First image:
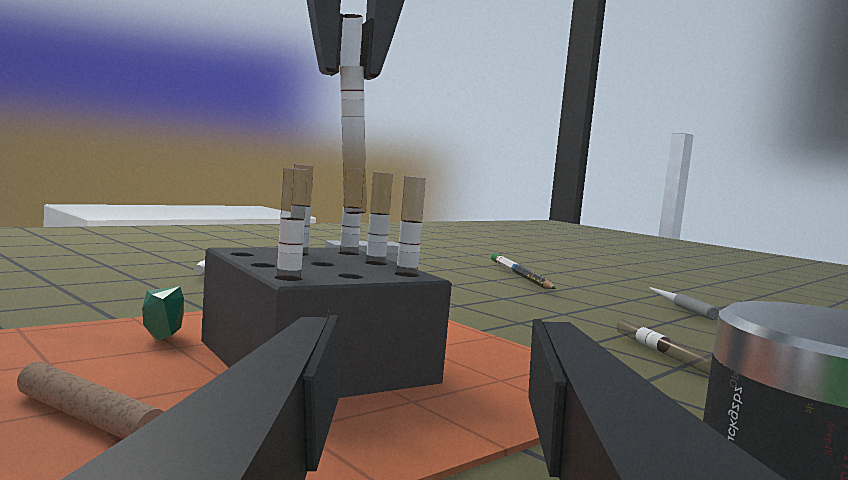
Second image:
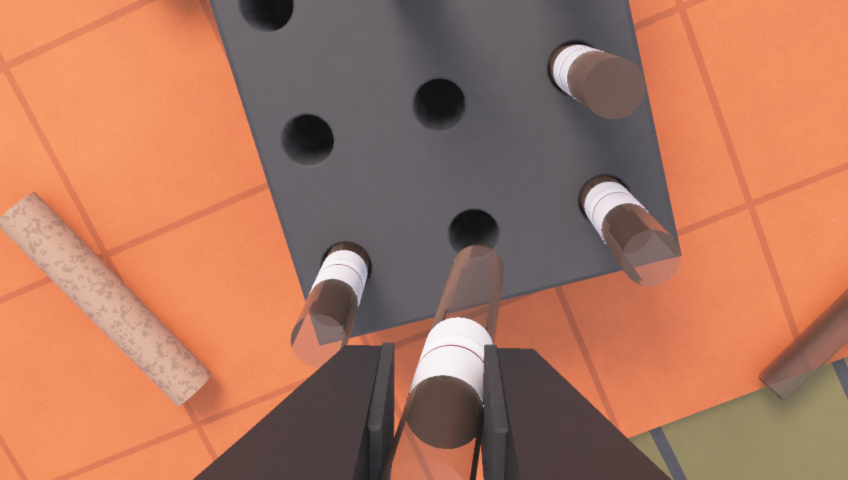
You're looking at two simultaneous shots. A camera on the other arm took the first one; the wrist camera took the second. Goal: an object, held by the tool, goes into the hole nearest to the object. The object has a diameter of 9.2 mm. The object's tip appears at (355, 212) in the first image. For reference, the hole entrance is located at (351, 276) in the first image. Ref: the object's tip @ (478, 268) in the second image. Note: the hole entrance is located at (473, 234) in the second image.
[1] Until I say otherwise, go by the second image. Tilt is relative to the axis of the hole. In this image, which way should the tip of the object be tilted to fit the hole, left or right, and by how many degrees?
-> Left, 5.9 degrees
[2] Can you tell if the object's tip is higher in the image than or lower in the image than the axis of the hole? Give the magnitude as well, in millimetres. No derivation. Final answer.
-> 0.5 mm higher
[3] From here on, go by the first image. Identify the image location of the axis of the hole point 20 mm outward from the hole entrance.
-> (354, 228)
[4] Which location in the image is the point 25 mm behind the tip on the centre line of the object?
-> (353, 150)
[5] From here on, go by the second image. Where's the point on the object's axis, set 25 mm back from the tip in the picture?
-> (467, 316)
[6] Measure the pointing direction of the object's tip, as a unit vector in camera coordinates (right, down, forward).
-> [0.13, -0.26, 0.96]
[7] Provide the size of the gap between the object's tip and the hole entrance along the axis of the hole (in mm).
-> 26.3
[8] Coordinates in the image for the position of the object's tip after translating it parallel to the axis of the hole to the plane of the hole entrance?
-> (473, 232)
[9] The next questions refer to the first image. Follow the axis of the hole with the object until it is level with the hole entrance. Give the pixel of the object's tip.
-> (350, 275)
